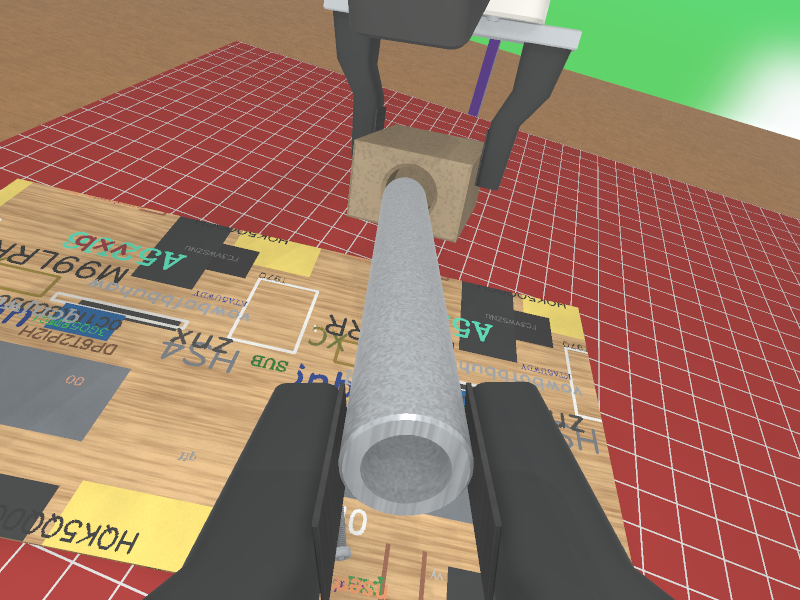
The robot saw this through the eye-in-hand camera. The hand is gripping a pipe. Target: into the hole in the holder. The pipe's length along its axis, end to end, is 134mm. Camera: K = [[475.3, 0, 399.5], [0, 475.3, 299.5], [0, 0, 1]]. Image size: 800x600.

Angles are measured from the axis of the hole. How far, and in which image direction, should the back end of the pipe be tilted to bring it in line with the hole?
16° to the left

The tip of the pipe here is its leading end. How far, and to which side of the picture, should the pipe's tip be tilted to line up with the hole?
16° to the right

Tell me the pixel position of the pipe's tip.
x=404, y=199

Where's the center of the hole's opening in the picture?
x=408, y=193

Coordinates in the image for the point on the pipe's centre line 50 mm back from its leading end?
x=404, y=243

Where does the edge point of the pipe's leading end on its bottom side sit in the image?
x=404, y=220

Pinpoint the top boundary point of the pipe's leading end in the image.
x=404, y=177

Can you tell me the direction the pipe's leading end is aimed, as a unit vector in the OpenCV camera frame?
[0.01, -0.43, 0.90]

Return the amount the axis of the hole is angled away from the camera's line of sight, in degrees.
20 degrees

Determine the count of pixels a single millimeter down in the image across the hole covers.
2.6

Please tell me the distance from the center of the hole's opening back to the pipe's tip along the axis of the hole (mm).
6.0 mm

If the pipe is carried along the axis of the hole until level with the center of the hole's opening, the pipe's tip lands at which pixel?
x=408, y=195

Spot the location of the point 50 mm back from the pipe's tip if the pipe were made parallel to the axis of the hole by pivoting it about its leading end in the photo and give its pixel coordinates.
x=357, y=242
